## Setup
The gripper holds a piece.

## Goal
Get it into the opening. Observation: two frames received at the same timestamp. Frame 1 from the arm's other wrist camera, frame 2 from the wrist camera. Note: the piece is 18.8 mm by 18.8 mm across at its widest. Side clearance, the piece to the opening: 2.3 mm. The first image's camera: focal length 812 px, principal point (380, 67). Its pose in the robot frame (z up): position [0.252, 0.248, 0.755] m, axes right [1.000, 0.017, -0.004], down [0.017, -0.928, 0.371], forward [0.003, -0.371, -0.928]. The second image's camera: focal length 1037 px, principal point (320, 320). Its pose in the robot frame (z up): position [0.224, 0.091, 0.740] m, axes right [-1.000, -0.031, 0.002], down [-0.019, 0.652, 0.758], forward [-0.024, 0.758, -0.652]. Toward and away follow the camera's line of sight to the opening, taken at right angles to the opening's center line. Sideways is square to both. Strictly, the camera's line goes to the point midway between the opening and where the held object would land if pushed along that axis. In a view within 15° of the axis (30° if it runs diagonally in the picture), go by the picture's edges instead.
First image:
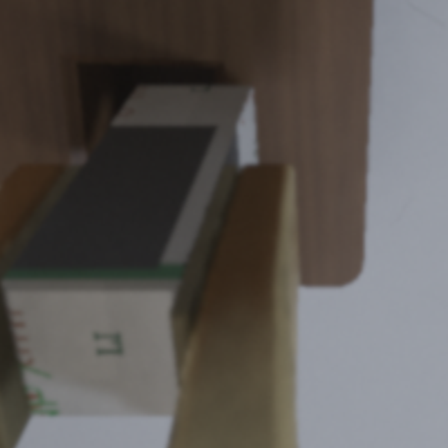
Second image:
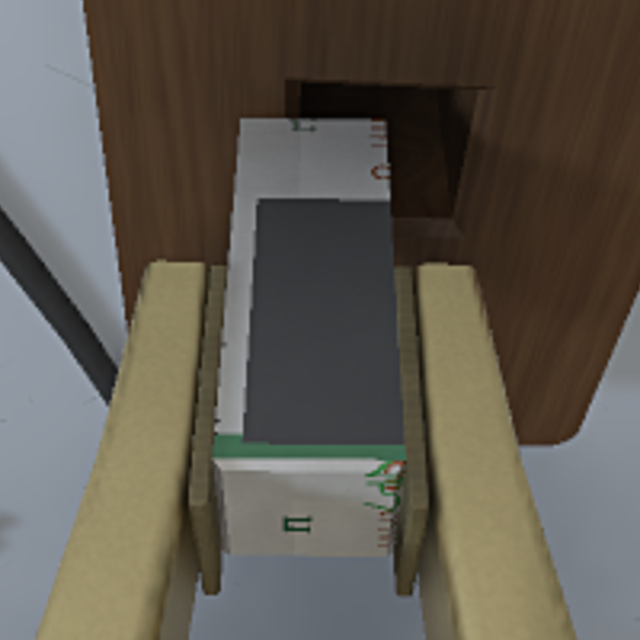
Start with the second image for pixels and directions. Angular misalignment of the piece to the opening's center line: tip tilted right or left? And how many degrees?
0.2° right
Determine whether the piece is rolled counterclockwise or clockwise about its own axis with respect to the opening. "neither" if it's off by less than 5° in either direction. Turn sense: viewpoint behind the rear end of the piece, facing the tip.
neither
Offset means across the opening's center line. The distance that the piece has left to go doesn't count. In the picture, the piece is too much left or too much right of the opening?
Too much left
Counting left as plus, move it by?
-10 mm
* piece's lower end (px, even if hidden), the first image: (201, 134)
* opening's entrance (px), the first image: (147, 132)
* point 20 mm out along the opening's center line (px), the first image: (110, 192)
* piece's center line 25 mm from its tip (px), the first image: (164, 213)
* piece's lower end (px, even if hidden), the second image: (312, 170)
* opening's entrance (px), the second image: (381, 164)
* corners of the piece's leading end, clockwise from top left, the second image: (247, 119), (378, 121), (371, 216), (252, 214)
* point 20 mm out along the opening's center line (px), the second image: (388, 270)
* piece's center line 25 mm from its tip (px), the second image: (310, 307)
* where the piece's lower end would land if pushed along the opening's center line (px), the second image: (312, 164)
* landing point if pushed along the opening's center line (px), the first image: (202, 131)
